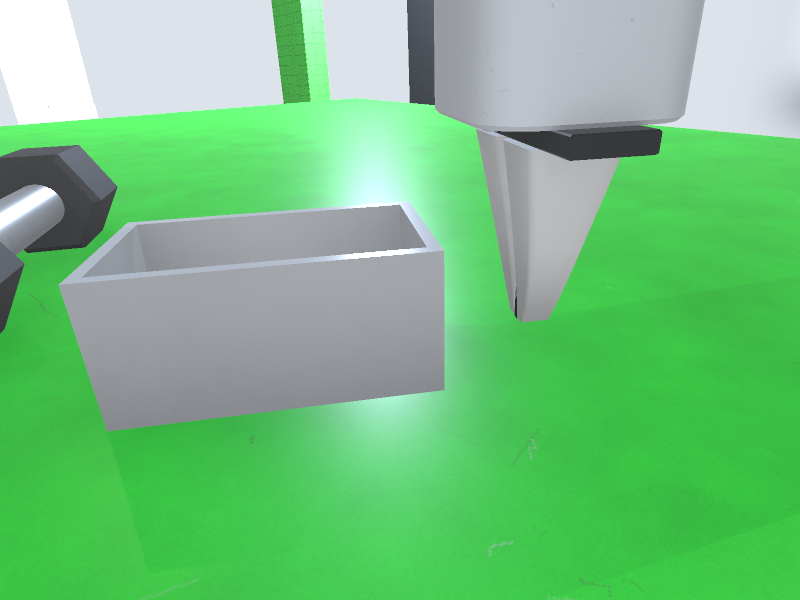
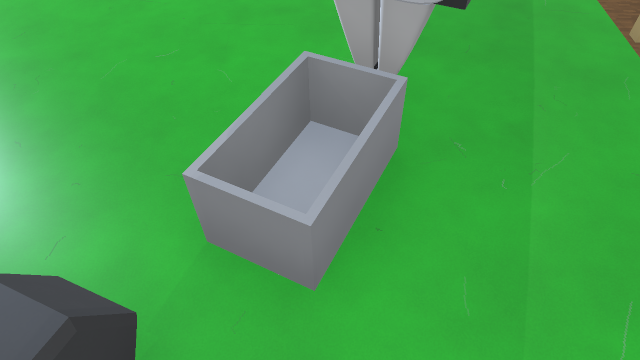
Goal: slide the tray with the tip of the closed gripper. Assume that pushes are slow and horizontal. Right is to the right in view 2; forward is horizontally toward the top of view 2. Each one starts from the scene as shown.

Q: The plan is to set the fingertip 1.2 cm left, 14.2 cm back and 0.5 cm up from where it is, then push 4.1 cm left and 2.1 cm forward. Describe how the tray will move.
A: It slides, and turns clockwise by about 30° (seen from above).

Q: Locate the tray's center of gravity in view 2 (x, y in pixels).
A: (309, 164)

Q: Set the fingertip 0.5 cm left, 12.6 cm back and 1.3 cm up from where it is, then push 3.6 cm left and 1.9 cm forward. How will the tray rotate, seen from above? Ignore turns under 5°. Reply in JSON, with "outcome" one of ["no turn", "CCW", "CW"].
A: {"outcome": "CW"}

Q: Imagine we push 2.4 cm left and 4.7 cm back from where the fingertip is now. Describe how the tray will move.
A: It slides along with almost no turn.

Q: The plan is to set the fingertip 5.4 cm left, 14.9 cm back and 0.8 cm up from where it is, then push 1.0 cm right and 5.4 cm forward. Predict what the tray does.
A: It slides along with almost no turn.

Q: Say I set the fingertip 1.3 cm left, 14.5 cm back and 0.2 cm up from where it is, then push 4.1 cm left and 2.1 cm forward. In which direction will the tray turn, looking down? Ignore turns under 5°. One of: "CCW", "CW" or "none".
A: CW

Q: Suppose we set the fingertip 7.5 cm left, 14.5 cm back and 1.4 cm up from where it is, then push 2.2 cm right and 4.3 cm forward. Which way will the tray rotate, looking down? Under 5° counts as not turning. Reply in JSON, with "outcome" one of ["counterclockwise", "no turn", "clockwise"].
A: {"outcome": "no turn"}

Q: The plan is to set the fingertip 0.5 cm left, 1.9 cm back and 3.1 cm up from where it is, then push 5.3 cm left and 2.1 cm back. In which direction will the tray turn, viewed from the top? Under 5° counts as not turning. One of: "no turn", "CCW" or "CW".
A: CCW
